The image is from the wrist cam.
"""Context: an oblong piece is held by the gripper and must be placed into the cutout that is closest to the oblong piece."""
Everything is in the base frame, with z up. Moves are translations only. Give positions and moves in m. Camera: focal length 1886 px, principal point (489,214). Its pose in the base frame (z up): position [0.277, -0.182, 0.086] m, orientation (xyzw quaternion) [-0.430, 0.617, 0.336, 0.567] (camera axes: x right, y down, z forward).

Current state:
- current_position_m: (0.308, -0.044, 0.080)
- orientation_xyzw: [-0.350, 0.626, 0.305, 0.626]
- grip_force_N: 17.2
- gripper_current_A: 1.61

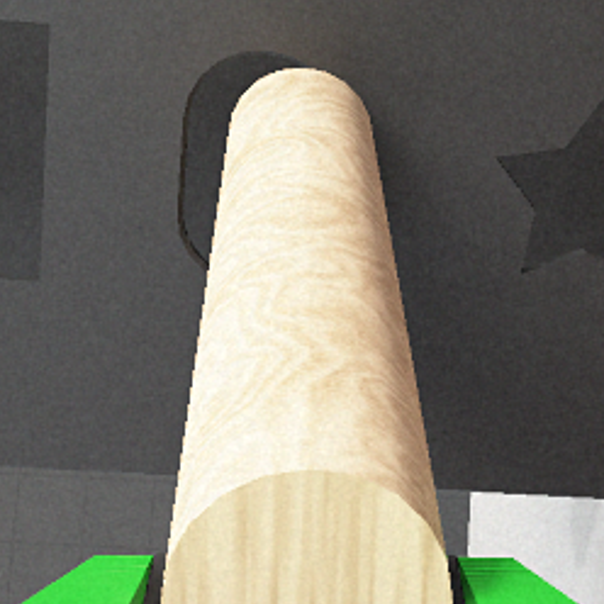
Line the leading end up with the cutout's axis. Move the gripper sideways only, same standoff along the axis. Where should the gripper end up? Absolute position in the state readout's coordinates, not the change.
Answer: (0.309, -0.045, 0.086)
